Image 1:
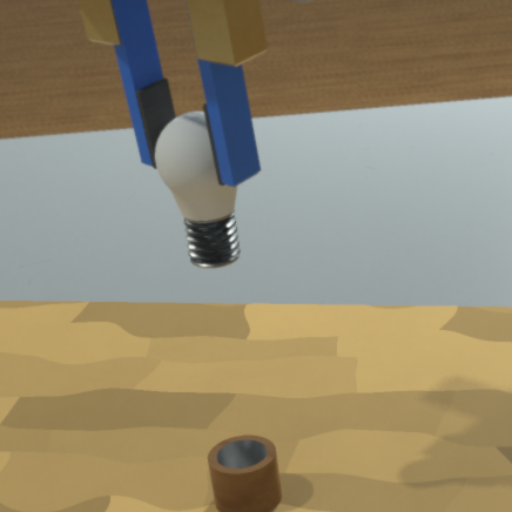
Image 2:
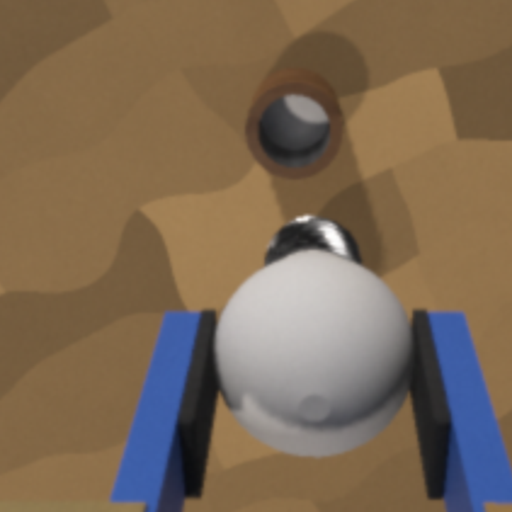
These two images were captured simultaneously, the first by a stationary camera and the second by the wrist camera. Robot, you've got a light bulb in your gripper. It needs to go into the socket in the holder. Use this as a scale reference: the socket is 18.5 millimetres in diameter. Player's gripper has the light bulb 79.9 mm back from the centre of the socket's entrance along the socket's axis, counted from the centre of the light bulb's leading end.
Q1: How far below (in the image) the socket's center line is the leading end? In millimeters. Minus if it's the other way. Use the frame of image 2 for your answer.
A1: +2
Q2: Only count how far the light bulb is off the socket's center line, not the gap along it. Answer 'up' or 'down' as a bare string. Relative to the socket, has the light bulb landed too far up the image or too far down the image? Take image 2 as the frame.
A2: down
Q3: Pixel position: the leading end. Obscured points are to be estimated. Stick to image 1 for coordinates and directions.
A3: [215, 258]
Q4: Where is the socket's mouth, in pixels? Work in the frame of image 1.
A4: [241, 454]
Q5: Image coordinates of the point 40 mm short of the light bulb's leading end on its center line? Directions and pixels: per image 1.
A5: [198, 141]
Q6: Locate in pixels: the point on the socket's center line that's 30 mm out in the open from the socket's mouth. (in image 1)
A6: [231, 382]
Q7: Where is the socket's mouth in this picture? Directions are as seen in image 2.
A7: [294, 132]
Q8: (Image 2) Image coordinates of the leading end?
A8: [312, 259]
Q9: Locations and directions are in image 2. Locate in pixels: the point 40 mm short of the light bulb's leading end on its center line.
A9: [314, 373]
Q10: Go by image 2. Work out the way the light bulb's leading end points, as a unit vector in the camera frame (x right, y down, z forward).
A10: [0.02, -0.46, 0.89]
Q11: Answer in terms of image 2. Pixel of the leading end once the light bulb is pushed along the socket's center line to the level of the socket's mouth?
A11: [311, 141]
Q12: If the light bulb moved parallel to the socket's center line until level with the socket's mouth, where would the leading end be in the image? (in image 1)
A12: [245, 460]
